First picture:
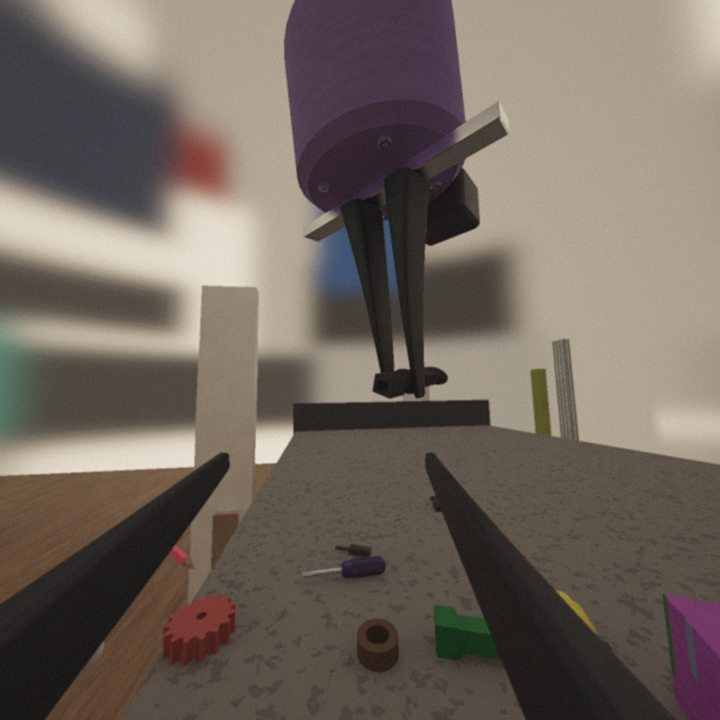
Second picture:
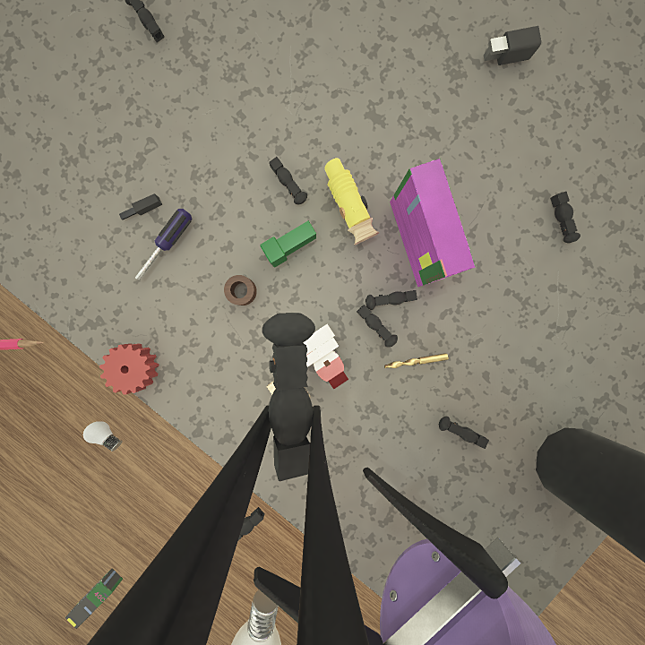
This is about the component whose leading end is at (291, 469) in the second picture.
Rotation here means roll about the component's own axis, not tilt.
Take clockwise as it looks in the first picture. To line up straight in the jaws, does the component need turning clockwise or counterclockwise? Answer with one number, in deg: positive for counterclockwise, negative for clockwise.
+20
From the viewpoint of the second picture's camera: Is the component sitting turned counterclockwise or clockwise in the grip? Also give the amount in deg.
counterclockwise, 20°
